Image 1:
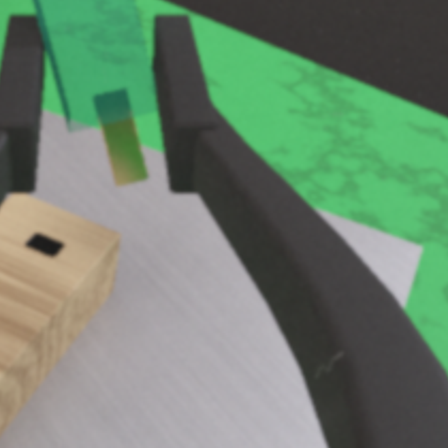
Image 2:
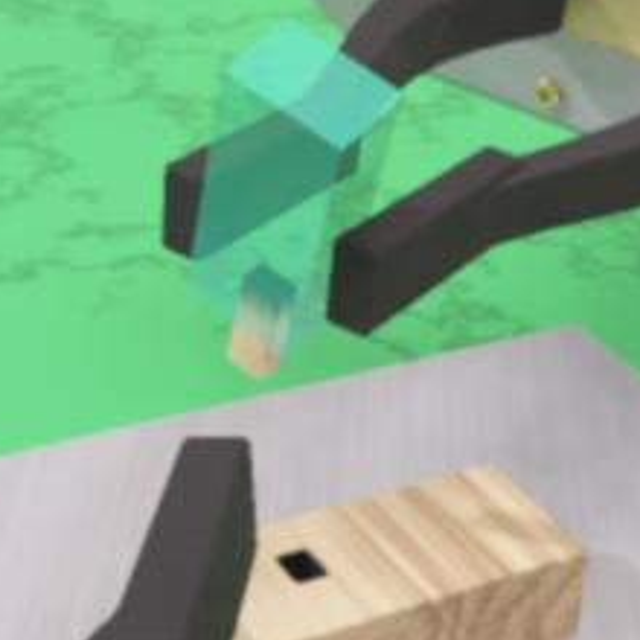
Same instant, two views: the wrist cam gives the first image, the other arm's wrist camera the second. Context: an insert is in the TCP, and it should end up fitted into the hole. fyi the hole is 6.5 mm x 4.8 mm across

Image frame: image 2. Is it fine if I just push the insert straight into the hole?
Not yet. Tilt the insert's upper end 8° left and 23° to the far side, pivoting on its lower end. Roll it 29° clockwise, as seen from its upper end. Move the insert 6 mm right and 14 mm to the near side. Then guide it straight in.
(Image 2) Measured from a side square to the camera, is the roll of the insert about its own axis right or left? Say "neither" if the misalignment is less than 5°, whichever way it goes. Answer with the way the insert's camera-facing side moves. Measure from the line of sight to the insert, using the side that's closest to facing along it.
Left
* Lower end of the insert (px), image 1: (132, 179)
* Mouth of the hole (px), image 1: (44, 244)
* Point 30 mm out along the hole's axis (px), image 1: (57, 105)
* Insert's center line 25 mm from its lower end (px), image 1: (94, 37)
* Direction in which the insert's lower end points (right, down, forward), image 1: [0.25, 0.94, 0.22]
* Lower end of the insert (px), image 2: (253, 360)
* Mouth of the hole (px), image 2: (301, 566)
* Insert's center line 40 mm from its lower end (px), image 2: (302, 133)
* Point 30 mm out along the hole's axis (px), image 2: (306, 358)
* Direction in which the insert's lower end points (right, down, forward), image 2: [-0.24, 0.52, 0.82]
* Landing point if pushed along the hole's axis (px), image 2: (253, 502)
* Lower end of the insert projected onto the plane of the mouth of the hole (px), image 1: (117, 279)
